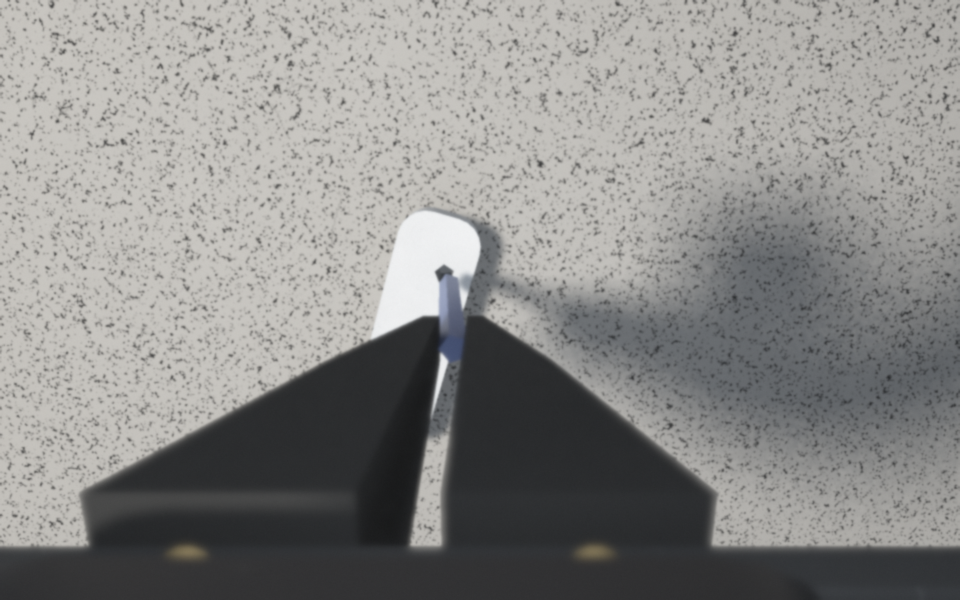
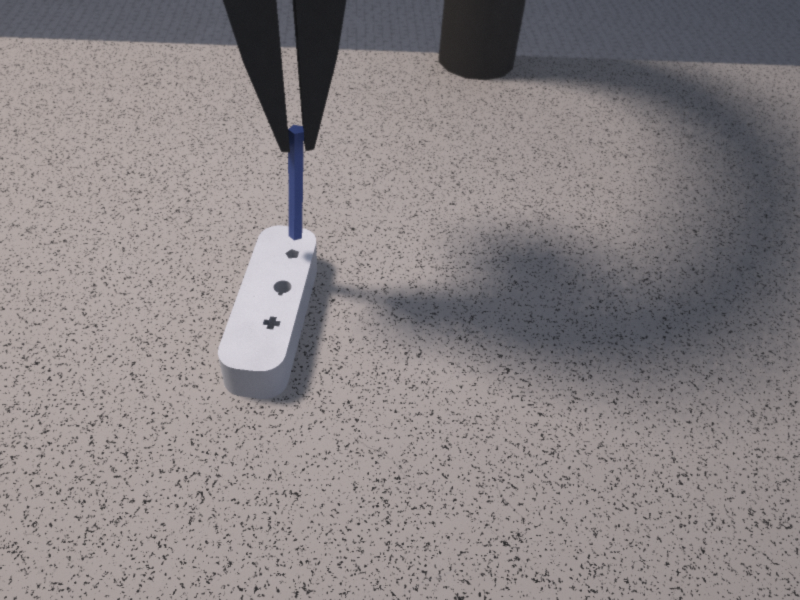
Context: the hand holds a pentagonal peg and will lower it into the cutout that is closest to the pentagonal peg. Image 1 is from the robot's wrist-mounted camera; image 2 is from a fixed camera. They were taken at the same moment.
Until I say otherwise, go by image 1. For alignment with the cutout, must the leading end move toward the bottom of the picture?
no
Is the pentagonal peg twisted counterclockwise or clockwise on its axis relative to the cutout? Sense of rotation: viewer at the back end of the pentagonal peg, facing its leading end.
counterclockwise
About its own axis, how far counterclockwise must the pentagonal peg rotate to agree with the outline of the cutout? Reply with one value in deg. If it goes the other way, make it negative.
-16
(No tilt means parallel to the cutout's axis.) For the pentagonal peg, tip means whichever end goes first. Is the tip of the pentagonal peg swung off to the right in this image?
No.
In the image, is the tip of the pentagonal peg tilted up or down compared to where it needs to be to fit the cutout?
up
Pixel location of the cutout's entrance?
(444, 274)
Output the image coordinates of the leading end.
(449, 283)
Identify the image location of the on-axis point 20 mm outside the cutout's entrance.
(442, 284)
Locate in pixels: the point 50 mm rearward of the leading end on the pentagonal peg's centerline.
(452, 322)
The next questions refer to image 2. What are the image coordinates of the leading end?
(295, 235)
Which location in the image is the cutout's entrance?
(292, 254)
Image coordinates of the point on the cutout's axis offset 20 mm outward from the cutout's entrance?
(290, 228)
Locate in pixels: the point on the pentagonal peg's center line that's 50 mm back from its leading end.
(296, 165)
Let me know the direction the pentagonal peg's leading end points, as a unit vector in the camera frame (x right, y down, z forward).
[-0.12, 0.66, 0.74]
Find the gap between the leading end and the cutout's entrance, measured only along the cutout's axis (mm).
14.9 mm
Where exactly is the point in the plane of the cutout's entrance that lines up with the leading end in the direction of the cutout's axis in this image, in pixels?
(296, 254)
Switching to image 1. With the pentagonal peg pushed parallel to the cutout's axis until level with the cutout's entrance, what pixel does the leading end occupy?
(450, 276)
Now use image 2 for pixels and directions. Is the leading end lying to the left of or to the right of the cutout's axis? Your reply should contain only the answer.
right
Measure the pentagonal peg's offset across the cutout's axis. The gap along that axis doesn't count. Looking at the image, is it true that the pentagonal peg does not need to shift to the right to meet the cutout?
Yes
